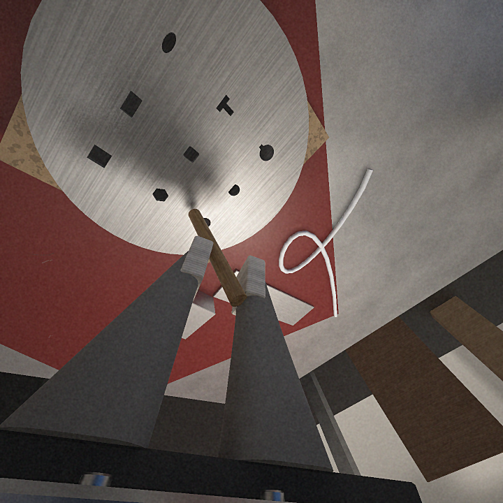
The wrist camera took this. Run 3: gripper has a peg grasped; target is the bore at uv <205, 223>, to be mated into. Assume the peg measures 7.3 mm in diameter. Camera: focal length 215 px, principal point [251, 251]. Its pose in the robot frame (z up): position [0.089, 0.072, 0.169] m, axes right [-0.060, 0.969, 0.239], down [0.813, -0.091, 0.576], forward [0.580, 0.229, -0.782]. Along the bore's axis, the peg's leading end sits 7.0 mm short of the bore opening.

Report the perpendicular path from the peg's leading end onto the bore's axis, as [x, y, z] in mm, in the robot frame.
[11.1, 6.6, -0.9]
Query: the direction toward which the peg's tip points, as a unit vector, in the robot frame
[-0.11, -0.22, -0.97]
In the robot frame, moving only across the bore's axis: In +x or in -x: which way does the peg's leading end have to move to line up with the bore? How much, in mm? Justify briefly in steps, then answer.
Move right ≈ 5.2 mm, along [-0.12, 0.99, -0.05]
Move away from the camera ≈ 11.9 mm, along [0.99, 0.12, -0.06]
x: 5.2 × -0.12 + 11.9 × 0.99 = 11.2 mm
Answer: +x, 11.2 mm
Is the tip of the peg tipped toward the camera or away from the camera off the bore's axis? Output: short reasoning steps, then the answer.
Tip at [194, 214]
50 mm back along its center line: [223, 270]
If it were straight, that would be at [205, 269]
The difference has a component of 6.6 px away from the camera
At about 1.62 px/mm, that's 6.6 / 1.62 = 4.1 mm
Its tail end leans asin(4.1 / 50) = 5° that way, so its tip points toward the camera
Answer: Toward
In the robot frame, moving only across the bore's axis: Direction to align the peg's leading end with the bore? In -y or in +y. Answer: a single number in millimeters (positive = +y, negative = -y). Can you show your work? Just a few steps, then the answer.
Move right ≈ 5.2 mm, along [-0.12, 0.99, -0.05]
Move away from the camera ≈ 11.9 mm, along [0.99, 0.12, -0.06]
y: 5.2 × 0.99 + 11.9 × 0.12 = 6.6 mm
Answer: +6.6
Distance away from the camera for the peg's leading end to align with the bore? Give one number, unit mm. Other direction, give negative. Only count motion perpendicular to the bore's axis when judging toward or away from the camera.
+11.9
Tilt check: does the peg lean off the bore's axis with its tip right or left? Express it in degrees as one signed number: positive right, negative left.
-9
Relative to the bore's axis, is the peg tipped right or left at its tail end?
Right
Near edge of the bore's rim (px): [203, 218]
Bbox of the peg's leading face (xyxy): [188, 208, 200, 219]
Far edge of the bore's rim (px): [206, 227]
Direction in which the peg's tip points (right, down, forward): [-0.44, -0.63, 0.64]
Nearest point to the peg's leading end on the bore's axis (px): [206, 228]
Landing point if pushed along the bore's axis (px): [193, 208]
